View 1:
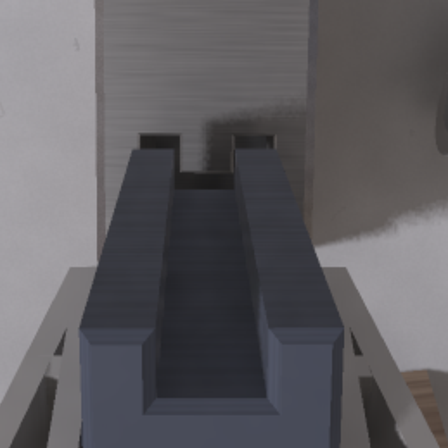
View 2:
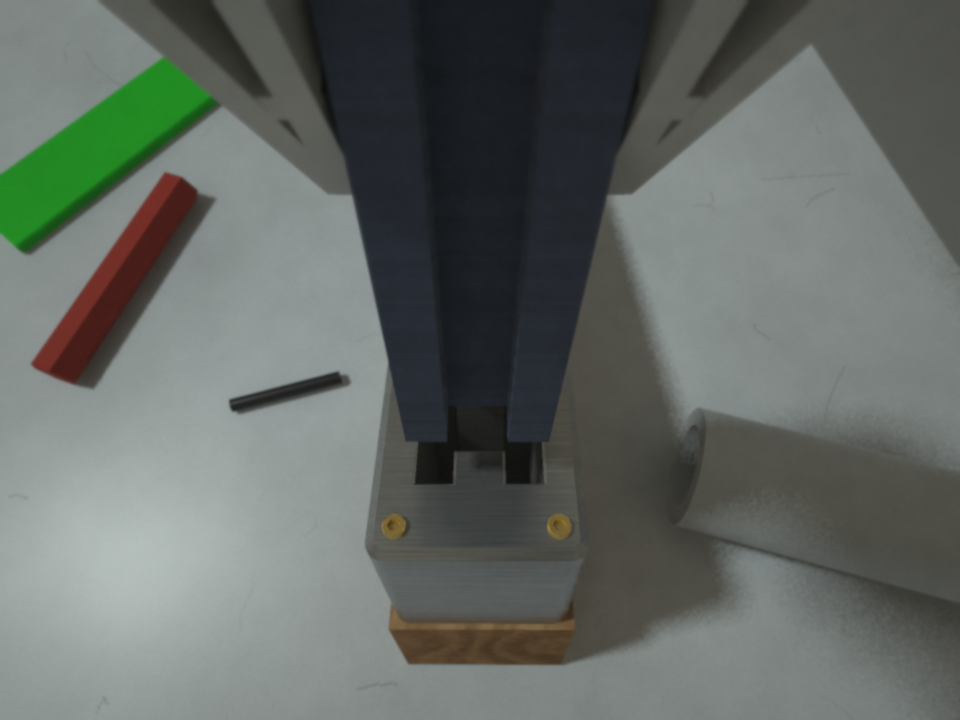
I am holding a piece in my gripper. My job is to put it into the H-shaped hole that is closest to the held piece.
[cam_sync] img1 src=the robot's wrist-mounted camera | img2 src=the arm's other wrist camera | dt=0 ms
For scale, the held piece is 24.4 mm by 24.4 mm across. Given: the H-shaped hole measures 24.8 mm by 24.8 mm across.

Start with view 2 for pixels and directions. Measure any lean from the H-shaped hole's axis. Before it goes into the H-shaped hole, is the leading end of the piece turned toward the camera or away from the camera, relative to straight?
away

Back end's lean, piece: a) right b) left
a
